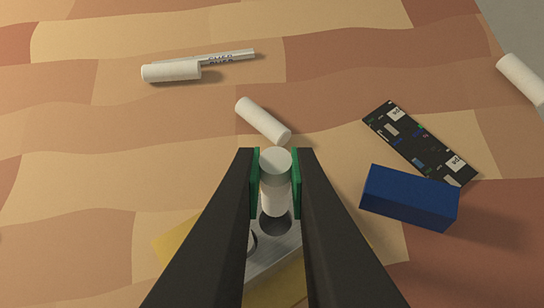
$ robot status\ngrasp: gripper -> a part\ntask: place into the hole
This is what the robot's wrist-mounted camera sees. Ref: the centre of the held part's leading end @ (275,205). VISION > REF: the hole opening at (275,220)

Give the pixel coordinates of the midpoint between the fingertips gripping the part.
(275,162)
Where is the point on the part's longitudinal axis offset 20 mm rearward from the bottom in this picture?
(275,186)
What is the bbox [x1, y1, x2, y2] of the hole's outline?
[258, 204, 292, 236]
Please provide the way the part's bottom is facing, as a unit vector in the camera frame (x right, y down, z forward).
[0.01, 0.55, 0.84]
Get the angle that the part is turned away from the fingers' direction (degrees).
54
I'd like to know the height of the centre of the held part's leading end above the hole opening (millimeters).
10.6
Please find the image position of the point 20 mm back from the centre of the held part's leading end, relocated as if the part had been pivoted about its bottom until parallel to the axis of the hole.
(273,187)
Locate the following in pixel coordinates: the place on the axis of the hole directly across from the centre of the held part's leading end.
(274,212)
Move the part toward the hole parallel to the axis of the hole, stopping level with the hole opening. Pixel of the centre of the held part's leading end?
(276,213)
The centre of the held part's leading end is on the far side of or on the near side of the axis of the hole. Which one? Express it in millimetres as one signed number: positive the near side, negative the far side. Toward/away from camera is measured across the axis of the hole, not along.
-3.8
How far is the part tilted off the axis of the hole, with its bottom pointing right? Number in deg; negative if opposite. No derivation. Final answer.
-3
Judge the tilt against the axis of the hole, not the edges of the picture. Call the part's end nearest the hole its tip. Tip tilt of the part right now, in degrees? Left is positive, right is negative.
+3°
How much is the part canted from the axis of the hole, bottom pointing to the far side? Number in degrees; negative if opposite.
-2
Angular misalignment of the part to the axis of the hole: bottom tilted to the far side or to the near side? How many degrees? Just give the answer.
2° to the near side
